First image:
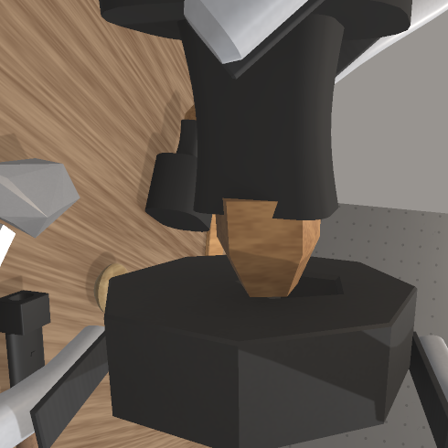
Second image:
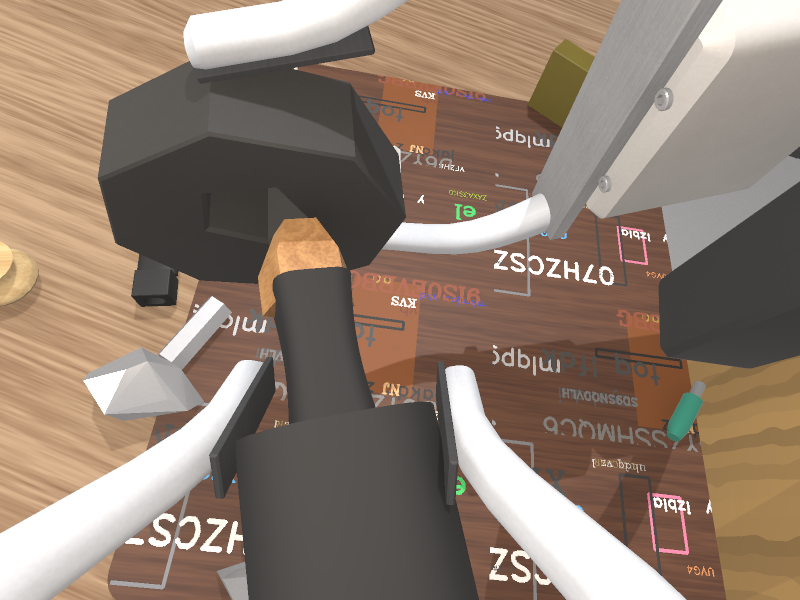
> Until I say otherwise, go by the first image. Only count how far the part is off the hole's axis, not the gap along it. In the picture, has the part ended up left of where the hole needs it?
Yes
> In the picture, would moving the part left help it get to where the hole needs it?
No
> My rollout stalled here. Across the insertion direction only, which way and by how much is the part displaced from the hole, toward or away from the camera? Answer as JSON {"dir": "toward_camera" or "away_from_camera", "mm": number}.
{"dir": "toward_camera", "mm": 9.1}
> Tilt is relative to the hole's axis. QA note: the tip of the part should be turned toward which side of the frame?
Left
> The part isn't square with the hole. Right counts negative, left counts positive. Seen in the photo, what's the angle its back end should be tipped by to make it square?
-2°
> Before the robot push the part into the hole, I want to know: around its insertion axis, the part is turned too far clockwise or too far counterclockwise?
Too far clockwise
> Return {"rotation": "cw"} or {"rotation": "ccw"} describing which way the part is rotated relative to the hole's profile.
{"rotation": "cw"}
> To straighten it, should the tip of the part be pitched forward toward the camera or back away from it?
The tip should be pitched forward toward the camera.
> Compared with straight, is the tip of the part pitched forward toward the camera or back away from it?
The tip is pitched back away from the camera.
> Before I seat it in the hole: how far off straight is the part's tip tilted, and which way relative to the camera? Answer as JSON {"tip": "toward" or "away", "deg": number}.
{"tip": "away", "deg": 6}
